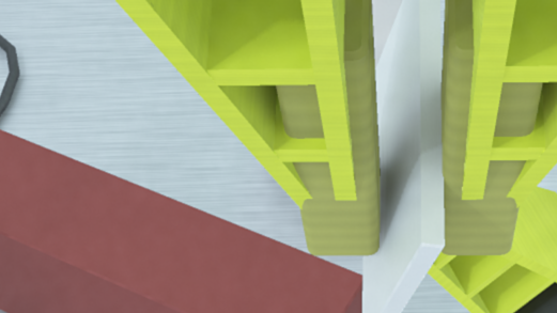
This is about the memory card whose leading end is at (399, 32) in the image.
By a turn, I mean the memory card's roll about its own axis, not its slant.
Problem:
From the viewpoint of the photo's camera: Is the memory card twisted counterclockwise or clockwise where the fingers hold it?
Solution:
Clockwise
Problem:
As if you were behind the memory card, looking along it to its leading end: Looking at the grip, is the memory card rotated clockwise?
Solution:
Yes
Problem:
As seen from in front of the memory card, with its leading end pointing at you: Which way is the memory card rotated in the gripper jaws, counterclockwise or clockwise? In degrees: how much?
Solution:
15° counterclockwise
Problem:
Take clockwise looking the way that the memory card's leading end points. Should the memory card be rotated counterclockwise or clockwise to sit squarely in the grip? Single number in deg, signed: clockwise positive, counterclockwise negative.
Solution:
-15
